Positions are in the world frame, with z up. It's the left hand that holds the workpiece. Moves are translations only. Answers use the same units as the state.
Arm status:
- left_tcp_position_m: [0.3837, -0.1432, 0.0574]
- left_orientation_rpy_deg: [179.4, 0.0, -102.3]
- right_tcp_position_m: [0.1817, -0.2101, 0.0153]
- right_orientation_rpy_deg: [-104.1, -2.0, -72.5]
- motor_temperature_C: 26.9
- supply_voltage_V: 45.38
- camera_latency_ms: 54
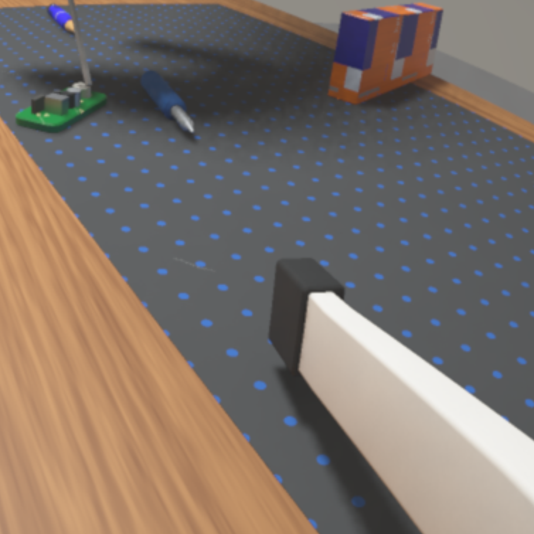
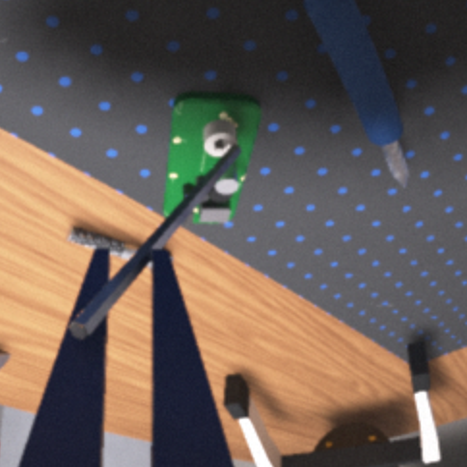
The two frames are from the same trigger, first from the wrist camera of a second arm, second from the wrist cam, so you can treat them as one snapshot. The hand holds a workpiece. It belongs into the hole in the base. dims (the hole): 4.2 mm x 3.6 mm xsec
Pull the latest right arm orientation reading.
[-104.1, -2.0, -72.5]
